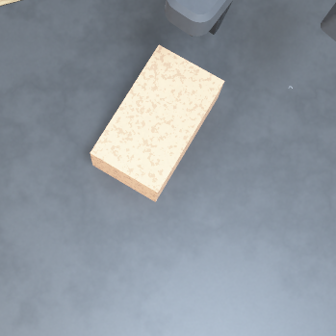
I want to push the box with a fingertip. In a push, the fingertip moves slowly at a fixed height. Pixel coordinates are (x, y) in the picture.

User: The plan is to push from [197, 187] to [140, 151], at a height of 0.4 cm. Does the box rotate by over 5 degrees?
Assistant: Yes
